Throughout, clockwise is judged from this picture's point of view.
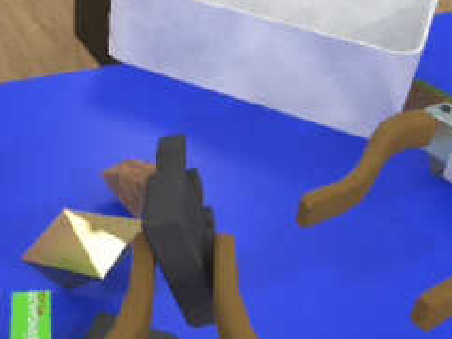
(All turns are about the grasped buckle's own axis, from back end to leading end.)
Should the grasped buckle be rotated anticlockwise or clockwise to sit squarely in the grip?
clockwise
